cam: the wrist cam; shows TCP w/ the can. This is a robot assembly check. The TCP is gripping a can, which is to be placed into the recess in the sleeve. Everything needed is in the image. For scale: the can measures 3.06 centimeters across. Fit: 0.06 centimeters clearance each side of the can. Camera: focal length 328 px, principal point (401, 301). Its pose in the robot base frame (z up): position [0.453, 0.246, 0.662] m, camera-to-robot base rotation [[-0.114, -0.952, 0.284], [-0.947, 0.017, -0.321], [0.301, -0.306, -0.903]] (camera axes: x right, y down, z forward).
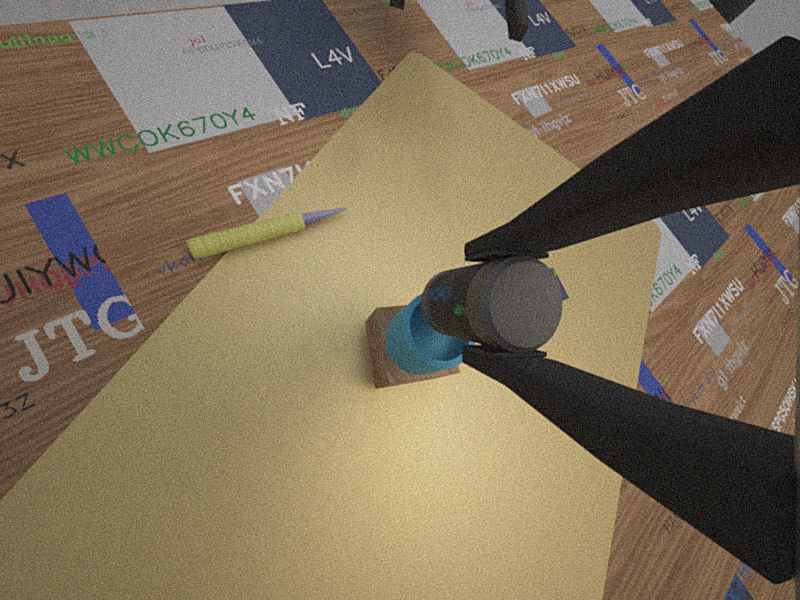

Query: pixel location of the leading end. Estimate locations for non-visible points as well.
(450, 302)

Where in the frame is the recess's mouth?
(441, 327)

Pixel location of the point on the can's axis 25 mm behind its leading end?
(477, 303)

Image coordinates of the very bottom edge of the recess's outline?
(442, 360)

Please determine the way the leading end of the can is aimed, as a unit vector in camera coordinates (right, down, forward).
[-0.29, -0.01, 0.96]

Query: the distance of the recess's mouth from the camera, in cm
15.9 cm

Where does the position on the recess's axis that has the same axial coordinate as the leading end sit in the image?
(448, 323)

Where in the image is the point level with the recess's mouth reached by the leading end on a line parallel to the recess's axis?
(442, 307)

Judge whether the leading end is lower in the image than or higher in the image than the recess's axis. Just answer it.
Higher

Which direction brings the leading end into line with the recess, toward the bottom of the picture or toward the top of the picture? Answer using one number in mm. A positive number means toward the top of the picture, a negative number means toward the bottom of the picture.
-10.2

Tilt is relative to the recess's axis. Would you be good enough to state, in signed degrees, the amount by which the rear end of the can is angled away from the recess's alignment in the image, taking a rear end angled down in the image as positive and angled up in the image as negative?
+18.1°

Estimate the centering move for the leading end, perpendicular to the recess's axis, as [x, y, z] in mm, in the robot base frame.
[-9.9, 2.5, 0.0]

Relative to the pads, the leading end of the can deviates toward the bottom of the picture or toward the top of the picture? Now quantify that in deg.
0.0 deg

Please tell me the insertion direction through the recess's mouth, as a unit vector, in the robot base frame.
[0.00, 0.00, -1.00]

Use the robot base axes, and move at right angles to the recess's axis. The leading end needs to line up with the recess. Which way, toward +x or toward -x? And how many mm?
9.9 mm -x

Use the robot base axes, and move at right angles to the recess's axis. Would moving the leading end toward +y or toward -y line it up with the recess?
+y

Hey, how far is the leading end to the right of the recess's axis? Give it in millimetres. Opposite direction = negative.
1.3

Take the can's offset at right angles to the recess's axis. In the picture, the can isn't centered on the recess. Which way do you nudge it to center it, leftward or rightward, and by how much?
Leftward, 1.3 mm

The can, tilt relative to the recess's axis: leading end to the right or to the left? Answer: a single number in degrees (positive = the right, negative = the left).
-0.4

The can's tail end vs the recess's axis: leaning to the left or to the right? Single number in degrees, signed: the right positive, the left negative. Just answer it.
0.4

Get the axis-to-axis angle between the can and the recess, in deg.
18.2
